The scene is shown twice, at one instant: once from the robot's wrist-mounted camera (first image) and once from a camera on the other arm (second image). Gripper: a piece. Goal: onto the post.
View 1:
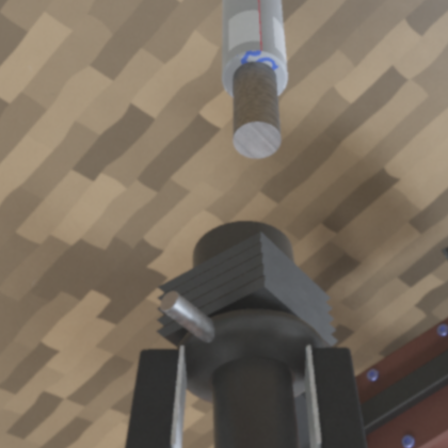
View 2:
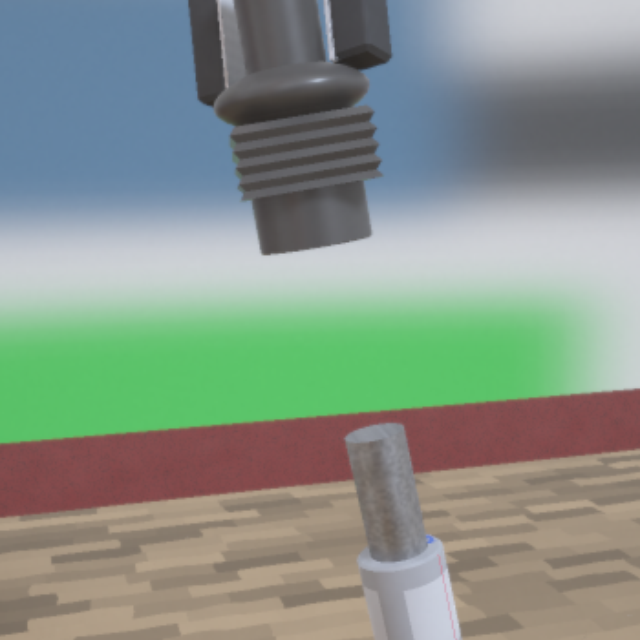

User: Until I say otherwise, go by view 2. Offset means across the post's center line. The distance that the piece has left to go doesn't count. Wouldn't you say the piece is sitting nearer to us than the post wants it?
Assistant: No

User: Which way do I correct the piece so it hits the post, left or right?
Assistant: right

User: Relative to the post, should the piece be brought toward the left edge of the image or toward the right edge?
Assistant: It should be brought toward the right edge.

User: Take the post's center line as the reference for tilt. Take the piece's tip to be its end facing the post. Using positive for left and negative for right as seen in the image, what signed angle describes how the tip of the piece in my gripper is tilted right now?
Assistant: 3°

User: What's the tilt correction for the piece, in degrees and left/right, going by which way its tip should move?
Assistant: 3° right
